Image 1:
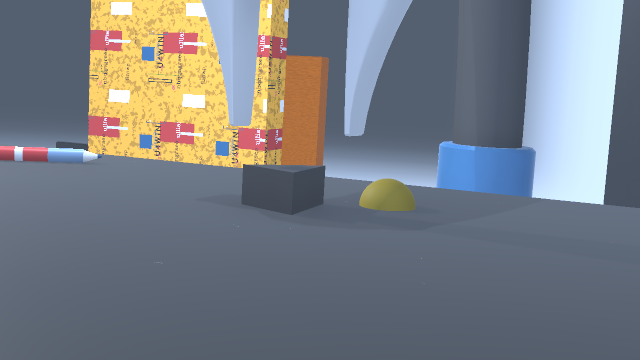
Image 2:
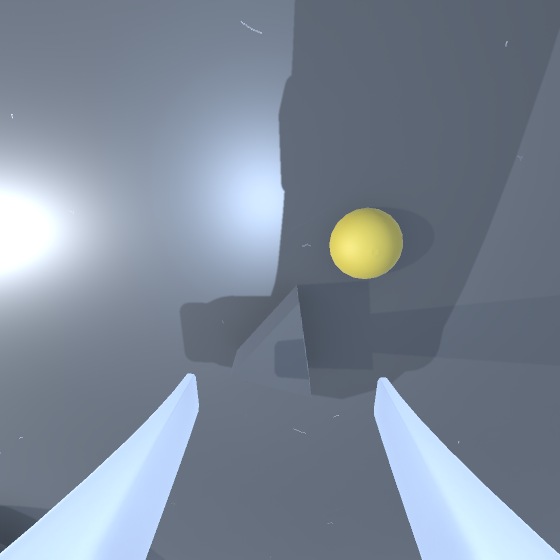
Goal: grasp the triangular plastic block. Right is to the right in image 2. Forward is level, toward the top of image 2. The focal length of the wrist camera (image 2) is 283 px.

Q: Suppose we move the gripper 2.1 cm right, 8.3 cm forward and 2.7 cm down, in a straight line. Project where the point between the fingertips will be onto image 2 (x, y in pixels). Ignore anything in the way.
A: (344, 157)

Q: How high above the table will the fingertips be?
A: 1.5 cm

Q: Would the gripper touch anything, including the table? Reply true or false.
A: false
